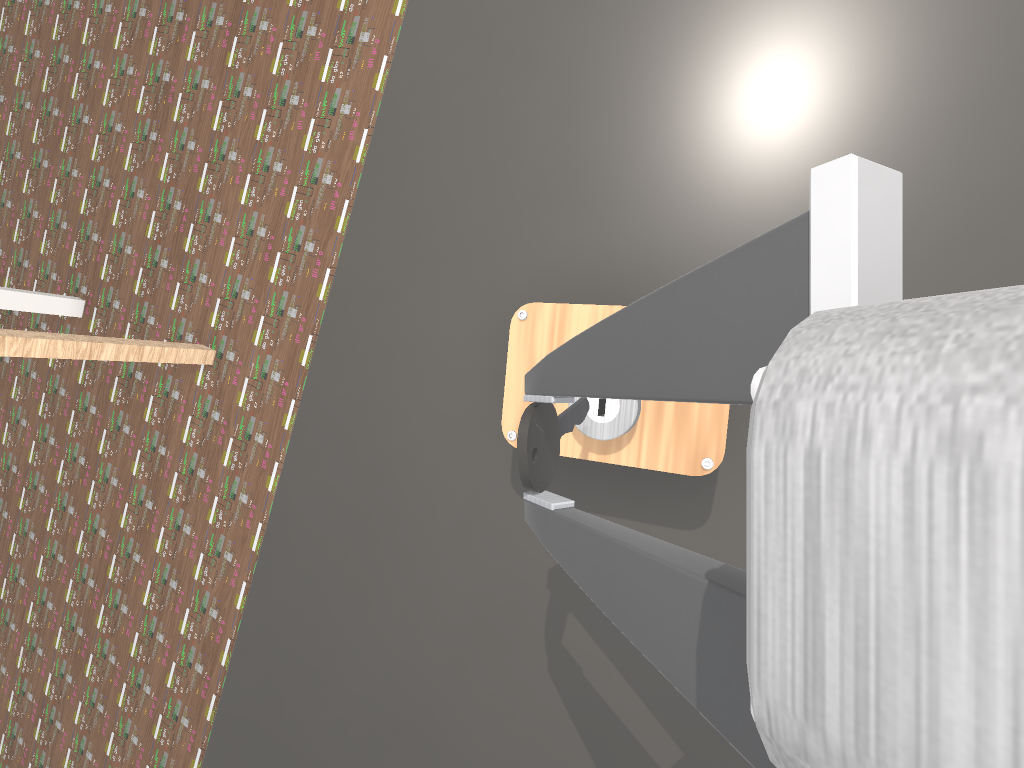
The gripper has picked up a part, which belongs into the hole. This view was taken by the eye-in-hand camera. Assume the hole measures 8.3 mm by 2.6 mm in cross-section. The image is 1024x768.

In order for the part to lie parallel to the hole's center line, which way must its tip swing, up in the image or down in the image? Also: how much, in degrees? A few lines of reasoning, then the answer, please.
Tip at (586, 405)
50 mm back along its center line: (534, 450)
If it were straight, that would be at (541, 412)
The difference has a component of 38.7 px down in the image
At about 3.7 px/mm, that's 38.7 / 3.7 = 10.5 mm
Its tail end leans asin(10.5 / 50) = 12° that way, so its tip points up in the image
Answer: down, 12°

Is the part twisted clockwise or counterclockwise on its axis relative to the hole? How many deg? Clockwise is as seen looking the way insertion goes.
counterclockwise, 5°

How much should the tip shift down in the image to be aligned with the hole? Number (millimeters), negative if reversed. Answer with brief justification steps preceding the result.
Tip at (586, 405), hole at (602, 405)
Gap along the axis ≈ 11.4 mm
Pushed straight in, it lands at (594, 404)
Its miss has a component of 0.9 px up in the image
Scale that way ≈ 2.63 px/mm
Offset = 0.9 / 2.63 = 0.3 mm
Answer: 0.3

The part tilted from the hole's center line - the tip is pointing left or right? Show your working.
Tip at (586, 405)
50 mm back along its center line: (534, 450)
If it were straight, that would be at (541, 412)
The difference has a component of 8.3 px left
At about 3.49 px/mm, that's 8.3 / 3.49 = 2.4 mm
Its tail end leans asin(2.4 / 50) = 3° that way, so its tip points right
Answer: right
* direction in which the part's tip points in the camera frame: [0.40, -0.20, 0.89]
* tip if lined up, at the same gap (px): (595, 406)
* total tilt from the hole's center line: 12°
